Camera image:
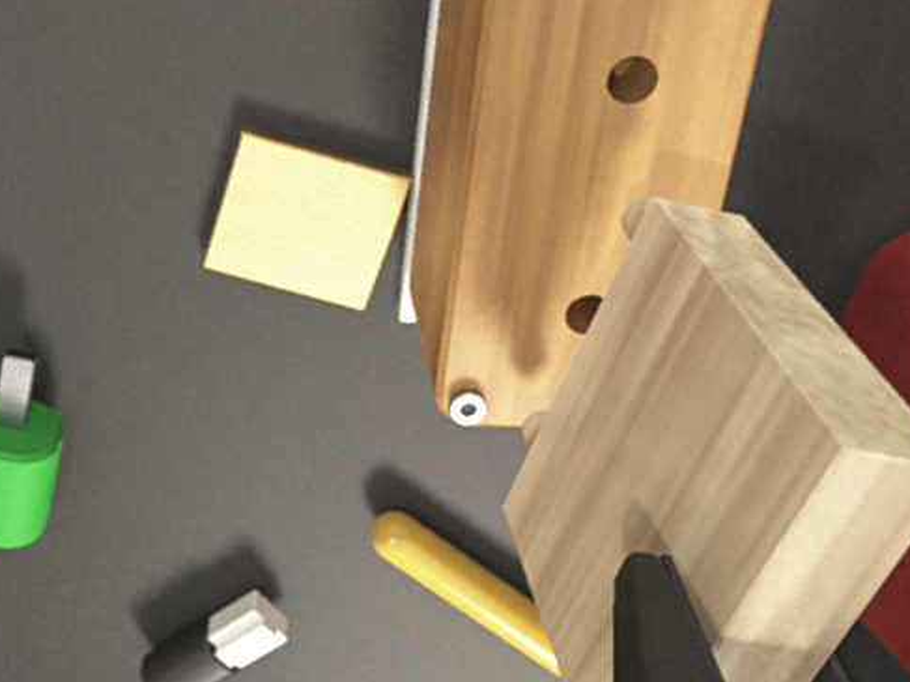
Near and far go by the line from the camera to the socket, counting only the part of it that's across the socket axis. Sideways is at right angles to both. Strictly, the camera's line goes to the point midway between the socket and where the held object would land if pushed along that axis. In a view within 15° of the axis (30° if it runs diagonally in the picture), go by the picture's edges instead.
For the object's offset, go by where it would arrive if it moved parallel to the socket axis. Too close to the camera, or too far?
Too far.

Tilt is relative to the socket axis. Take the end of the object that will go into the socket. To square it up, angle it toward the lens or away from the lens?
Away from the lens

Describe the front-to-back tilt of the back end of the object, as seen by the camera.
Leaning away from the camera

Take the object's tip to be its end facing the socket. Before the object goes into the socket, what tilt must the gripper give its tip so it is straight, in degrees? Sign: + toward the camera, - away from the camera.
-4°

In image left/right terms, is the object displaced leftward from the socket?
Yes

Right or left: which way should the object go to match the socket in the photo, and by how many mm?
Right, 13 mm

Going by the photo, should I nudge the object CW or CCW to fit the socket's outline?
Nudge it 12° CCW.

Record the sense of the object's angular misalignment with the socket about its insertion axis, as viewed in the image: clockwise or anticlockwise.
clockwise

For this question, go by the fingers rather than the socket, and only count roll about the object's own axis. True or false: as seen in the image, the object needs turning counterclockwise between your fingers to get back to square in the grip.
True
